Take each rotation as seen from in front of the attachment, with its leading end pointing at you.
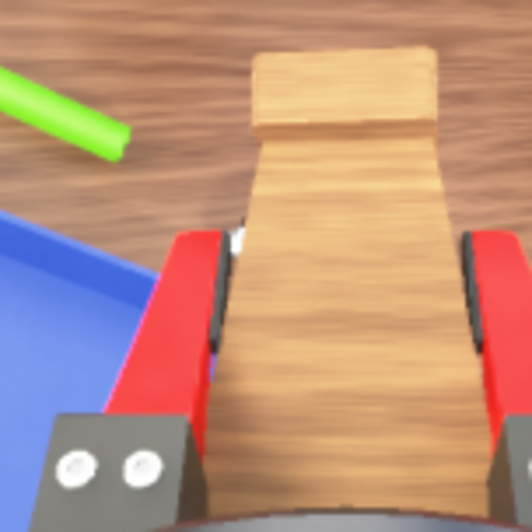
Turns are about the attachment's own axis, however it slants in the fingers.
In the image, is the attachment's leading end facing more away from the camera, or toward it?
Away
